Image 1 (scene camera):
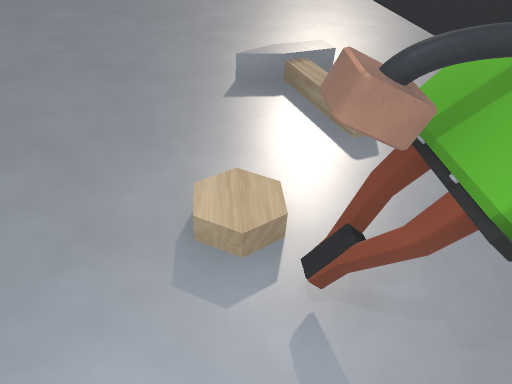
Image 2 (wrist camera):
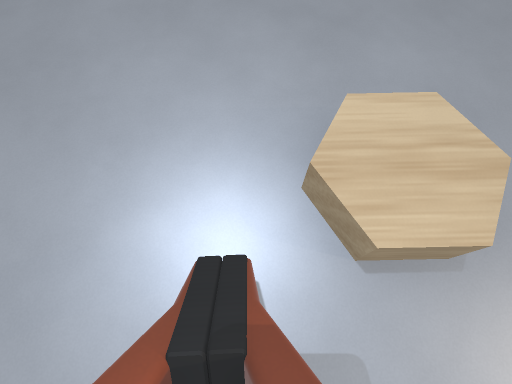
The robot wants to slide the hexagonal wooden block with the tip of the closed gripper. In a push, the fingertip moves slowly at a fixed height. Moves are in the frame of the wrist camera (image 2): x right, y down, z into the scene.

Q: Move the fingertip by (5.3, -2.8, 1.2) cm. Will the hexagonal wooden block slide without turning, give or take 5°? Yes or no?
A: Yes
